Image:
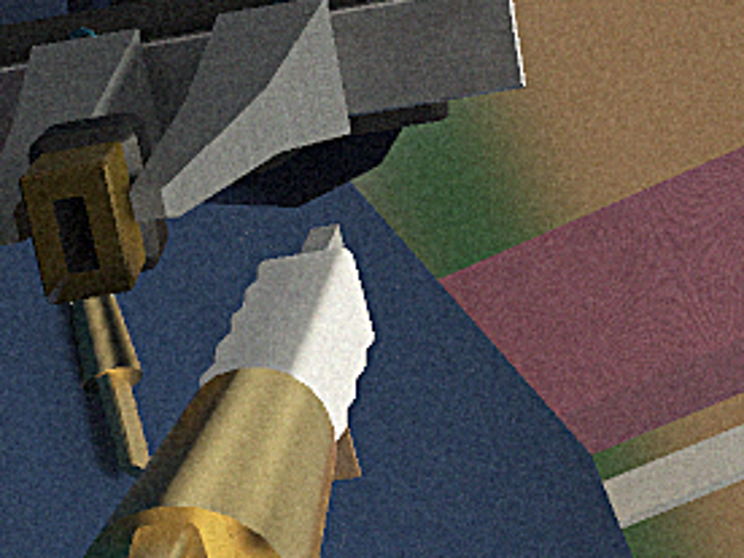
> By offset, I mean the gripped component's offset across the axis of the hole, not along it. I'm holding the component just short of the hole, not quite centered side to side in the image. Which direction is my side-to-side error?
Rightward.
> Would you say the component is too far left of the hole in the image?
No
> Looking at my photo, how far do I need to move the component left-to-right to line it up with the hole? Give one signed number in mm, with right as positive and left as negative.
-27.3 mm
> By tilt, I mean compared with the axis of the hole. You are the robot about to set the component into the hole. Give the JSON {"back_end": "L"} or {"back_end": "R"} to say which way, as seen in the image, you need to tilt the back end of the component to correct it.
{"back_end": "R"}
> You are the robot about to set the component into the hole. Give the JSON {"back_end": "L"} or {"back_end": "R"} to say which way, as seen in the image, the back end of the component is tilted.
{"back_end": "L"}
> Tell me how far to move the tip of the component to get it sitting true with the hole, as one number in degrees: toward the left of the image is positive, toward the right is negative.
9°
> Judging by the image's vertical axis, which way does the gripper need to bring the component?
Up
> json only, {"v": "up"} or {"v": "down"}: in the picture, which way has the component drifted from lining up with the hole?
{"v": "down"}
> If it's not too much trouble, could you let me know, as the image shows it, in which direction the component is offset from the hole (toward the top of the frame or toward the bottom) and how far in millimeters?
Toward the bottom of the frame, 1.5 mm
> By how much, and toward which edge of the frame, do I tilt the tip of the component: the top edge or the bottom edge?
8° toward the bottom edge
